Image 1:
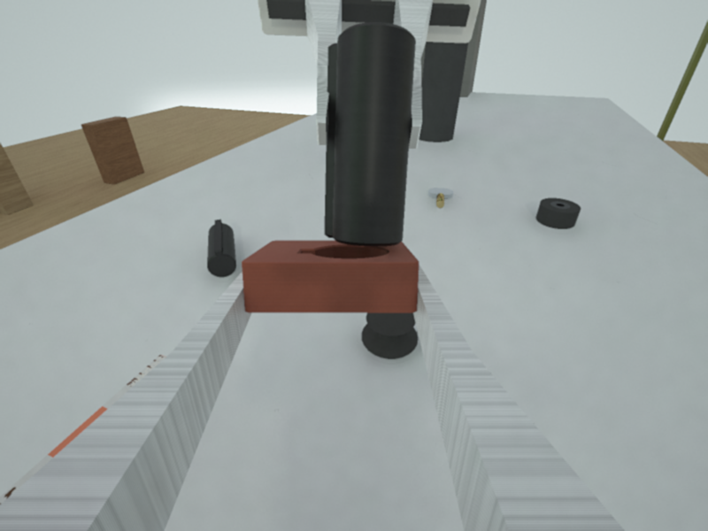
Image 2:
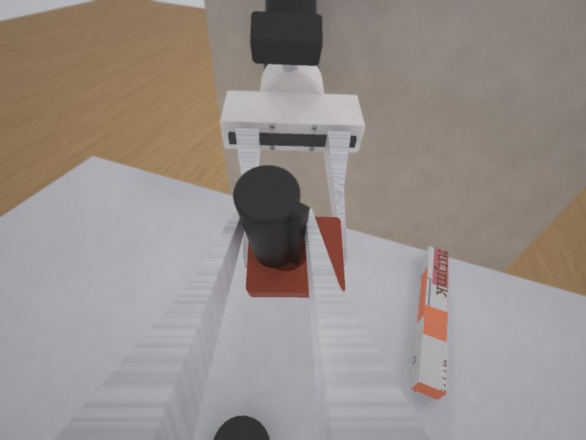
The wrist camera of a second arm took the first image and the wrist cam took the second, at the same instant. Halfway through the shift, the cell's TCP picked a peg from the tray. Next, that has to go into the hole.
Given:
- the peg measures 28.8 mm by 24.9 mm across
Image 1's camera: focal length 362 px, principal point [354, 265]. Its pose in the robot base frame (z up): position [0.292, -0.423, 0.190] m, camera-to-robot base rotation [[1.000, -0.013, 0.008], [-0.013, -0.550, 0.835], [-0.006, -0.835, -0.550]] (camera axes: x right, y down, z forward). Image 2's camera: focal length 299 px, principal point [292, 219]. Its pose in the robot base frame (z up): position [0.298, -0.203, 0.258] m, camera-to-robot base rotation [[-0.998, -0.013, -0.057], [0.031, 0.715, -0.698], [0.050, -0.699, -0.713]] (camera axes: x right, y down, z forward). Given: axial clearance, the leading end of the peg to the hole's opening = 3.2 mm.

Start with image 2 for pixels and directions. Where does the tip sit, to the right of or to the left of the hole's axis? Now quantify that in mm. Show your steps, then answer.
Tip at [274, 247], hole at [285, 247]
Gap along the axis ≈ 3.2 mm
Pushed straight in, it lands at [274, 248]
Its miss has a component of 10.9 px to the left
Scale that way ≈ 1.74 px/mm
Offset = 10.9 / 1.74 = 6.3 mm
Answer: 6.3 mm left
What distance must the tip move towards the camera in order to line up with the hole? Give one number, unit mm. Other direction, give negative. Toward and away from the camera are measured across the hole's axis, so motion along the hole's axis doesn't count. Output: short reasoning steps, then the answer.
Image 2: tip at [274, 247], hole at [285, 247]
Image 1: tip at [367, 241], hole at [349, 250]
Let g be the gap along the axis, d the offset away from image 2's camera, and s the offset to the right in image 2
s ≈ -6.3 mm
In image 2 it looks -0.4 mm out along the axis: 0.31 g + 0.95 d + 0.05 s = -0.4
In image 1 it looks 3.3 mm out along the axis: 0.98 g - 0.18 d = 3.3
Solving: g = 3.2 mm, d = -1.1 mm
Answer: -1.1
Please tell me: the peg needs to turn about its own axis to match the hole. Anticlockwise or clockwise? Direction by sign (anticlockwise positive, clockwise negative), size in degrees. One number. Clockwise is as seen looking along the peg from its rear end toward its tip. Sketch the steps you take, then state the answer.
Across its tip, its midline runs from [255, 235] to [295, 258]
Matched to the hole, that would run from [251, 247] to [298, 247]
So it's rolled about 30° clockwise
Answer: +30
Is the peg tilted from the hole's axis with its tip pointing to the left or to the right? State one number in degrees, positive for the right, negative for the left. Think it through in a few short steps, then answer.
Tip at [274, 247]
50 mm back along its center line: [269, 209]
If it were straight, that would be at [273, 208]
The difference has a component of 4.6 px to the left
At about 2.43 px/mm, that's 4.6 / 2.43 = 1.9 mm
Its rear end leans asin(1.9 / 50) = 2° that way, so its tip points to the right
Answer: +2
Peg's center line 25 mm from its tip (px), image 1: [370, 168]
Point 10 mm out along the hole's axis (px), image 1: [349, 222]
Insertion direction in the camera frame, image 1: [0.00, 0.98, 0.22]
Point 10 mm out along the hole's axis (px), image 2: [286, 241]
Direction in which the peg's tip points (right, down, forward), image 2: [-0.01, 0.39, 0.92]
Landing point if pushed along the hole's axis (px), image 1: [367, 250]
